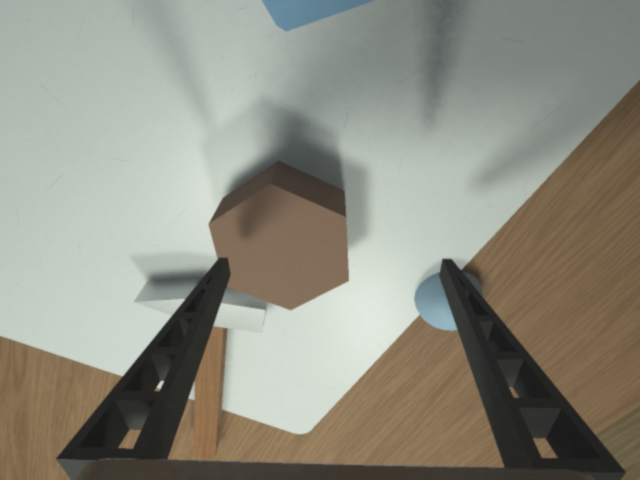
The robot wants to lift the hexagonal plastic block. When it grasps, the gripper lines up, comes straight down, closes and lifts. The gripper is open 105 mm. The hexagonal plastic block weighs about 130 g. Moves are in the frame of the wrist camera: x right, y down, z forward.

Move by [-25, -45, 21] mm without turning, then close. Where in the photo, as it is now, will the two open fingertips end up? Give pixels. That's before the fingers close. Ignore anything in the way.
[193, 182] and [383, 181]

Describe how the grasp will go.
It slips out as the fingers close.

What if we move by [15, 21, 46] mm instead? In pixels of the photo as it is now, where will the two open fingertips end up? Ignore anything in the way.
[270, 295] and [441, 296]

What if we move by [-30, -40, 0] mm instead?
[169, 187] and [379, 187]

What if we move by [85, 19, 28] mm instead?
[388, 295] and [575, 297]

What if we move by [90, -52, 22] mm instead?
[399, 170] and [590, 169]

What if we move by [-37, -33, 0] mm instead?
[155, 201] and [365, 201]

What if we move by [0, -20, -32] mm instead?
[211, 224] and [464, 224]

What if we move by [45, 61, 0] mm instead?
[319, 388] and [532, 392]

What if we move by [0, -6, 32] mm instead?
[242, 251] and [423, 252]
